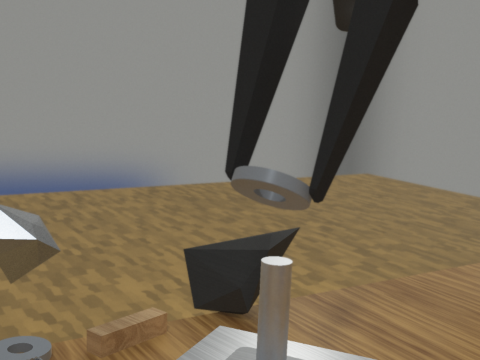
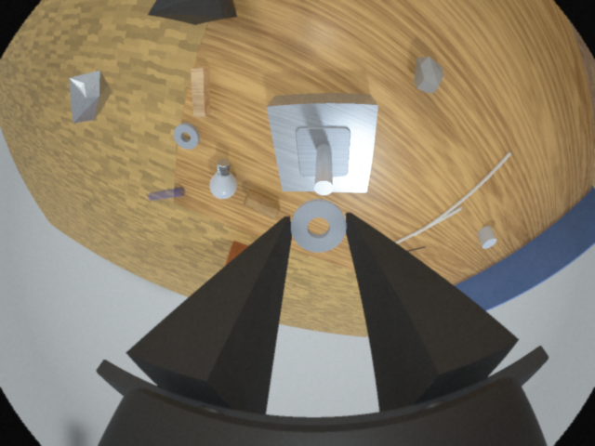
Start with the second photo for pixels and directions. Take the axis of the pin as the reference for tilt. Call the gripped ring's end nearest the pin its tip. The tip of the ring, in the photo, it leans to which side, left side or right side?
left
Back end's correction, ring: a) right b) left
b
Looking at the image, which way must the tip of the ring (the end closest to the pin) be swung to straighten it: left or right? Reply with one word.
right
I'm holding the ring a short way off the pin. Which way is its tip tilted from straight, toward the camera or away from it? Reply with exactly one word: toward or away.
away
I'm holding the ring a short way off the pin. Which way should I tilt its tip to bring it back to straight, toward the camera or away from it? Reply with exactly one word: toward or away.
toward
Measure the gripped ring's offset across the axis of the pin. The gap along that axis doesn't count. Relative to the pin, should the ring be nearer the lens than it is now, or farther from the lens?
Nearer
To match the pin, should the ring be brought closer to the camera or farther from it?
Closer
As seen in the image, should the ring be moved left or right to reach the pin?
Right
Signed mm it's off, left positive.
3 mm
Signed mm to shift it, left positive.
-3 mm
